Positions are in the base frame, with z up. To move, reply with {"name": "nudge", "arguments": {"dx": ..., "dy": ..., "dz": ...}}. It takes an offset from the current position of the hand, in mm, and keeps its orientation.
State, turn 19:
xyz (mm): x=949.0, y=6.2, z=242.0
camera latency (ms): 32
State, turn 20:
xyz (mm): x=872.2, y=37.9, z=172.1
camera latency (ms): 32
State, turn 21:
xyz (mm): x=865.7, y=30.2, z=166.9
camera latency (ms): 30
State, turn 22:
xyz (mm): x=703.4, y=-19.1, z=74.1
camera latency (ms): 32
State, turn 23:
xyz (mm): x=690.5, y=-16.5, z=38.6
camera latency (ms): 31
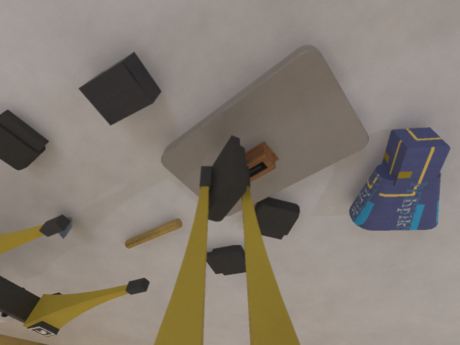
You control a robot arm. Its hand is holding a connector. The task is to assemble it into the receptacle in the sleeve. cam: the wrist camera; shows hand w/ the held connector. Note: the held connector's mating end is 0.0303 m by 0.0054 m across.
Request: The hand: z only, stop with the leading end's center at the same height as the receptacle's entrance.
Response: {"name": "nudge", "arguments": {"dx": 0.0, "dy": 0.0, "dz": -1.9}}

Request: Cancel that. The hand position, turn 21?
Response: x=865.7, y=30.2, z=166.9

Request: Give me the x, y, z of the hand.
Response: x=690.5, y=-16.5, z=38.6

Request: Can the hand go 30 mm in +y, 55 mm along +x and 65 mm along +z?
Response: {"name": "nudge", "arguments": {"dx": 55.0, "dy": 30.0, "dz": 65.0}}
